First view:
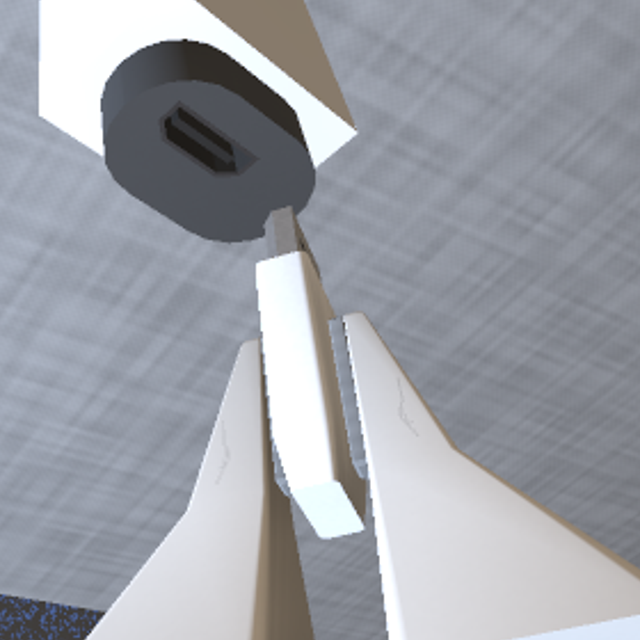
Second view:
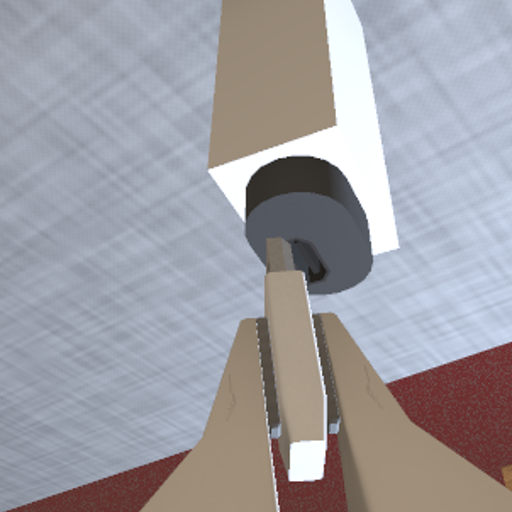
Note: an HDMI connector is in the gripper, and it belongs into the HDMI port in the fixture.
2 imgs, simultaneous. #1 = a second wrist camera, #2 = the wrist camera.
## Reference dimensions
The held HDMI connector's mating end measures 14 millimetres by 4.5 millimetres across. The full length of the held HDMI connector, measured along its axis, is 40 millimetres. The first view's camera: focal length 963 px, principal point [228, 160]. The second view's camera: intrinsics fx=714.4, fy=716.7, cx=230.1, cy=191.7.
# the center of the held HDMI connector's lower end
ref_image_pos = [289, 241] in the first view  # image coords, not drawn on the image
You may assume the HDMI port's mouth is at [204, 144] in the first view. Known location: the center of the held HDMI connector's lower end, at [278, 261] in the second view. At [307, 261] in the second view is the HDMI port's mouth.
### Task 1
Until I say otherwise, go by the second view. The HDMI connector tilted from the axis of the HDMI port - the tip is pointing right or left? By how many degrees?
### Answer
left, 5.8°

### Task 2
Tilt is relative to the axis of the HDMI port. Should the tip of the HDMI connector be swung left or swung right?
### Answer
It should be swung right.

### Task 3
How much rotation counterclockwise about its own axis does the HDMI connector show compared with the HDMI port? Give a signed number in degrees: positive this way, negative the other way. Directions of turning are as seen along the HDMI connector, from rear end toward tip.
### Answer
-24.7

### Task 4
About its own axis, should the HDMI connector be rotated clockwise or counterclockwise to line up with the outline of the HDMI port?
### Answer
counterclockwise

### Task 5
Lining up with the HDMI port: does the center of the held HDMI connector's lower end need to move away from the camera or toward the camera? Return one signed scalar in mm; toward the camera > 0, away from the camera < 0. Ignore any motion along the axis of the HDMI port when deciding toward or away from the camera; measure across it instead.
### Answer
-13.2

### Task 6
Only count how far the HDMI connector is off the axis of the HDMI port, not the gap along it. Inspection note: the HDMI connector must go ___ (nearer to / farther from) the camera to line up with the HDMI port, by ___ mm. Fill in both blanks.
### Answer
Farther from, 13.2 mm

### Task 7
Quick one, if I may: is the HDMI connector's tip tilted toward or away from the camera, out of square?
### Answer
Away

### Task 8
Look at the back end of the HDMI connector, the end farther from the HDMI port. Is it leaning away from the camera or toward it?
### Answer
Toward it

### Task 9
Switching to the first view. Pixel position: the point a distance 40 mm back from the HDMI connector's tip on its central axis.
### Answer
[329, 510]

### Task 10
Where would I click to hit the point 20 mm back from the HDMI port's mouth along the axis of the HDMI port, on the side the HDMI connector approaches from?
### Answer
[224, 242]

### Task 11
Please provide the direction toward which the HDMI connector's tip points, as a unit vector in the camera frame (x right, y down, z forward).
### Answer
[-0.06, -0.68, 0.73]

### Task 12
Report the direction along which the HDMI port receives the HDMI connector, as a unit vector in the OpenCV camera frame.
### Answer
[-0.14, -0.62, 0.77]

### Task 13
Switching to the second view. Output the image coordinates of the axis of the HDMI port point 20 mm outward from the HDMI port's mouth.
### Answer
[311, 341]

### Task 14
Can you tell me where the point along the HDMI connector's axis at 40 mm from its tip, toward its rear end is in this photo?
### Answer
[307, 461]

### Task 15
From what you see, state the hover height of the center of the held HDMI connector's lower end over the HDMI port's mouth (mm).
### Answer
10.8 mm

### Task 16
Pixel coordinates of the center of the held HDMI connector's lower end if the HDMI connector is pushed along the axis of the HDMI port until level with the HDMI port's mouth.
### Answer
[277, 220]

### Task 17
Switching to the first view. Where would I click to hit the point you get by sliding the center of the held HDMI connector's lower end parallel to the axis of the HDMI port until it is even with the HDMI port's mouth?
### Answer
[276, 191]

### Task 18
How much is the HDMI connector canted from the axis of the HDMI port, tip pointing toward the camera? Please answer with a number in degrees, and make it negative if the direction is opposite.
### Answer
3.1
